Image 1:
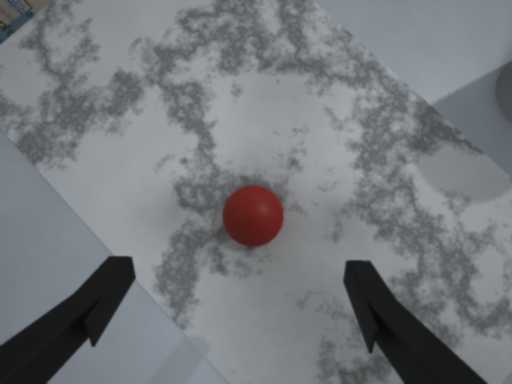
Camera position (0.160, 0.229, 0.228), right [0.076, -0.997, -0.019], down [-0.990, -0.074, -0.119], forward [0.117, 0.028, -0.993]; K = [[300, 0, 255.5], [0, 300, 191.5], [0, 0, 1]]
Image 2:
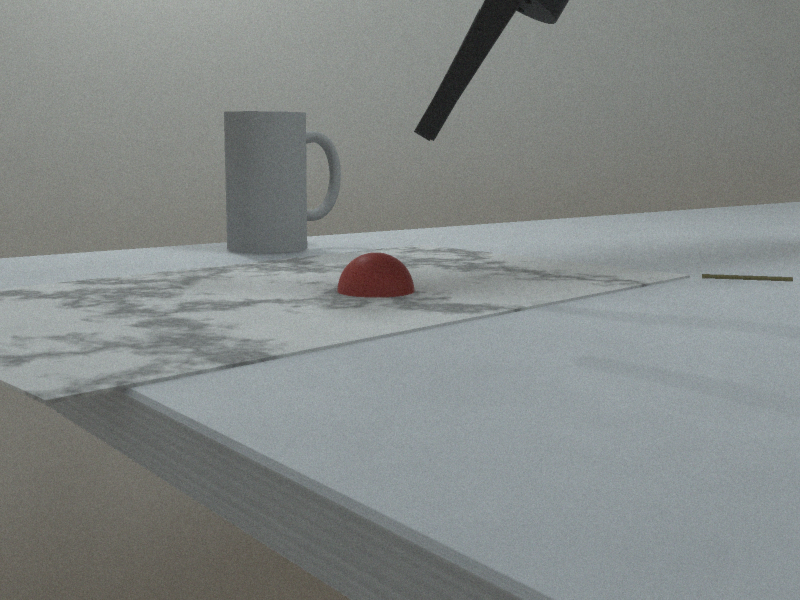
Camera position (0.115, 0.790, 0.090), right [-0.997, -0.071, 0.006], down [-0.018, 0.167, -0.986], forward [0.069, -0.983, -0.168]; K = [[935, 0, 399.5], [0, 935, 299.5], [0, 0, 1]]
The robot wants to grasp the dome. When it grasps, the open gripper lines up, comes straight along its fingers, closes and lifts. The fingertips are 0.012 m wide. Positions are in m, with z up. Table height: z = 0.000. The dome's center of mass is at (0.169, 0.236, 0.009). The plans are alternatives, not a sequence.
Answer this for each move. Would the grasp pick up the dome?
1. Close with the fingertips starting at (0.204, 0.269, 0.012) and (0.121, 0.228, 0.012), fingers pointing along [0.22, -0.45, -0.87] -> No.
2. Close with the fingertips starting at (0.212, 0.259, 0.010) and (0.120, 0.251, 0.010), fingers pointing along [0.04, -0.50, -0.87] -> No.
